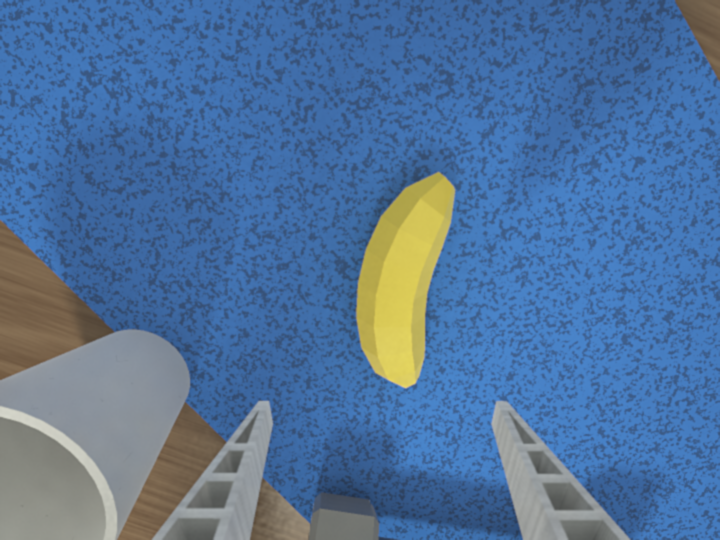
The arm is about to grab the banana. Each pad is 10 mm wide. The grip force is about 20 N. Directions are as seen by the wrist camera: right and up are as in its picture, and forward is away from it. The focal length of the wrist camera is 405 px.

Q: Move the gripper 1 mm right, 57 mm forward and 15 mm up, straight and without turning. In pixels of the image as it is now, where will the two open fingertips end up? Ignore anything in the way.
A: (299, 338) and (455, 337)

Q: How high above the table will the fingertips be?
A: 8 mm

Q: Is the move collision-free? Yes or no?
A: Yes

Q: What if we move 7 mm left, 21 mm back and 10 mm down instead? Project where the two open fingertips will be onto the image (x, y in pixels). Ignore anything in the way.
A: (226, 477) and (492, 477)

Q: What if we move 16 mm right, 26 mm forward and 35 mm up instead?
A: (326, 298) and (511, 297)
